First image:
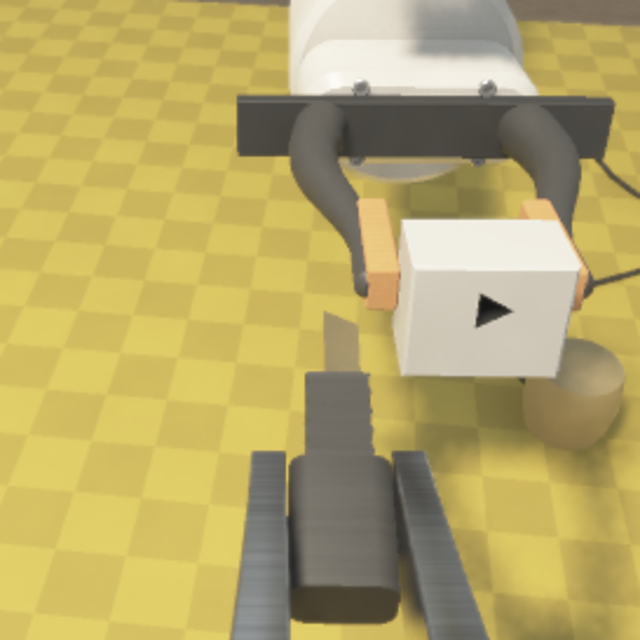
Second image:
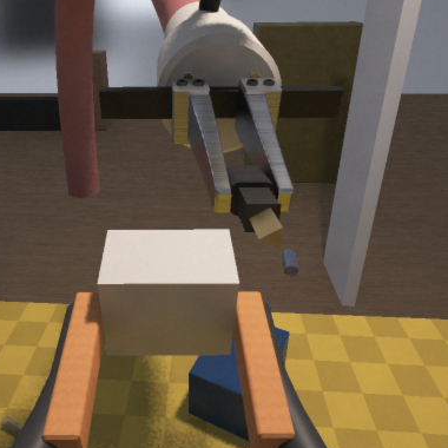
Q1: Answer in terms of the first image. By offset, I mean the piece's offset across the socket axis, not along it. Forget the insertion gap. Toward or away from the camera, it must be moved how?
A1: Away from the camera
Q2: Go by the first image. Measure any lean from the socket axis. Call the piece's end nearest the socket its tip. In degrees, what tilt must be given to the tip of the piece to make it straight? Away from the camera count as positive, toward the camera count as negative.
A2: +14.5°
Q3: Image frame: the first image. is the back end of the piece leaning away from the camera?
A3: yes
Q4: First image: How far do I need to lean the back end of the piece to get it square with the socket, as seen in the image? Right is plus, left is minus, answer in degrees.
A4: 4.2°
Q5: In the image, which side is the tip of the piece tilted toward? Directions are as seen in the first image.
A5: Right
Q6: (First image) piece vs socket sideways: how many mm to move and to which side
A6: 27 mm, right
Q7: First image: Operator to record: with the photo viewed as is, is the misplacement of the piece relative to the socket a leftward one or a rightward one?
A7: Leftward
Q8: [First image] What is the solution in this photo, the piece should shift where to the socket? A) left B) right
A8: B
